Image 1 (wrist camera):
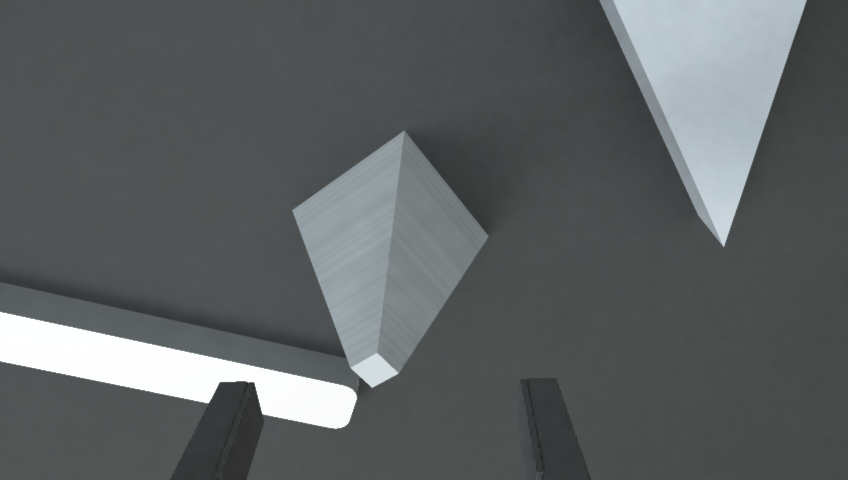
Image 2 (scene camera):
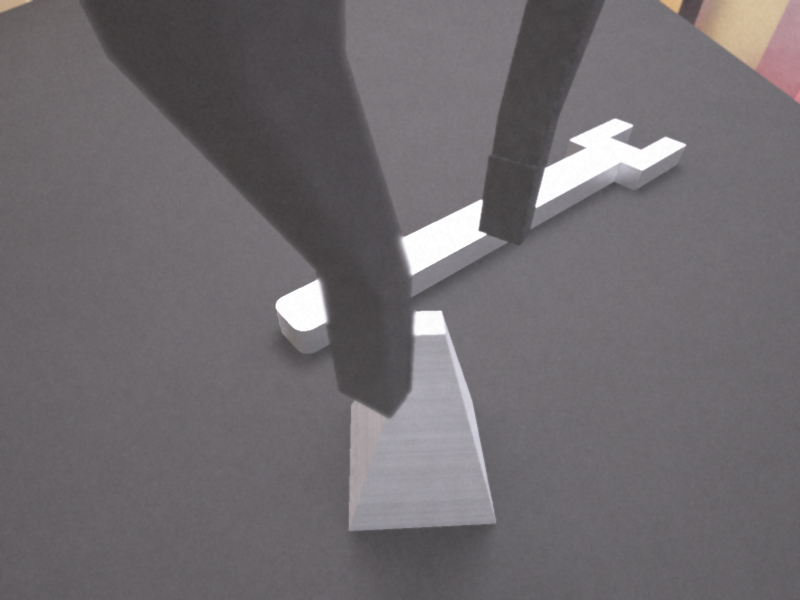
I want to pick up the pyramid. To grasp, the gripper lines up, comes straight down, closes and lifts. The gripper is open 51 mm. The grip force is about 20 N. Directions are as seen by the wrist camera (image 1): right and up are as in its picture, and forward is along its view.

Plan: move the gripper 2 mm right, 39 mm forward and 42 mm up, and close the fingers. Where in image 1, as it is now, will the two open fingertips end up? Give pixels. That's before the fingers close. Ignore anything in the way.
(310, 201) and (503, 198)

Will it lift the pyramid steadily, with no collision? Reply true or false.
false
